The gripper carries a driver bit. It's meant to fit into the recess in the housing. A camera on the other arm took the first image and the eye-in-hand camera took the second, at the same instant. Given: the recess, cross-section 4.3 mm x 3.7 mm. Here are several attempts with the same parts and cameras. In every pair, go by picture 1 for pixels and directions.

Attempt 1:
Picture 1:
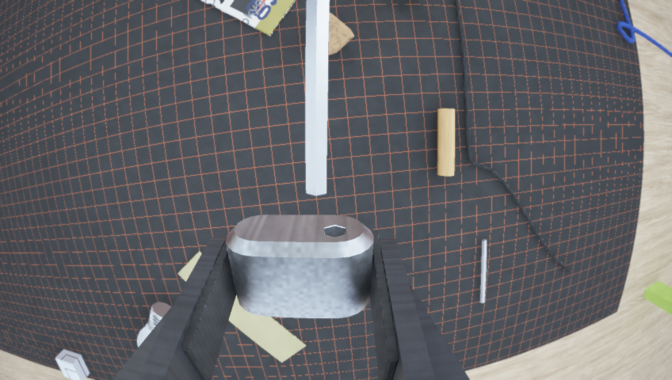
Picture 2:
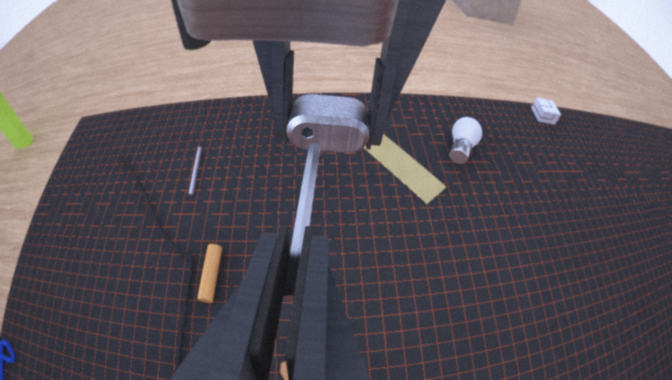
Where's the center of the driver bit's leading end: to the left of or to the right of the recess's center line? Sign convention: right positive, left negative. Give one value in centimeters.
-0.31
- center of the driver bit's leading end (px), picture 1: [316, 192]
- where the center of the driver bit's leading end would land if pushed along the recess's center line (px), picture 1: [317, 230]
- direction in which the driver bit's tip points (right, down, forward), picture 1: [-0.02, 0.93, 0.37]

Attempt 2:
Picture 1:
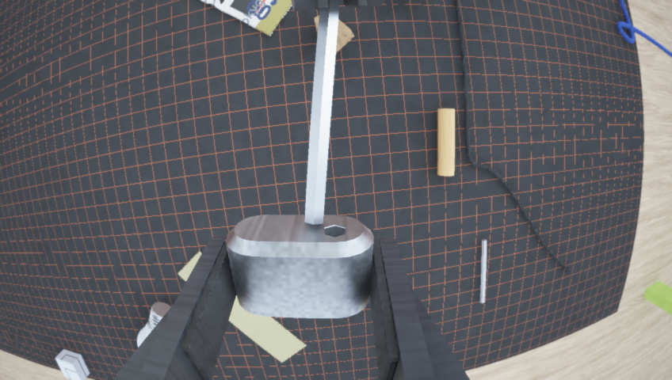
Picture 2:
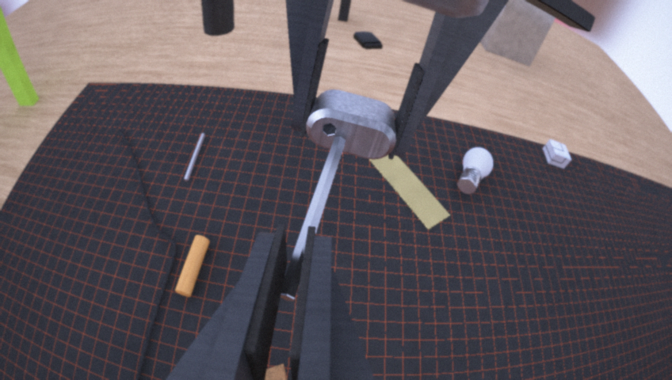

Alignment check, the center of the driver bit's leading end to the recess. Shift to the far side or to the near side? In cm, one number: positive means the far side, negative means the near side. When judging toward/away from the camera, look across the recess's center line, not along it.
-0.28

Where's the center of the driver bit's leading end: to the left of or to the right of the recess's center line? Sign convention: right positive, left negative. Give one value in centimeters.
-0.38
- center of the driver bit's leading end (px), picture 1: [313, 221]
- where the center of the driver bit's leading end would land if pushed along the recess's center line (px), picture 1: [314, 223]
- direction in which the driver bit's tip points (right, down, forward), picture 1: [-0.08, 0.97, 0.22]
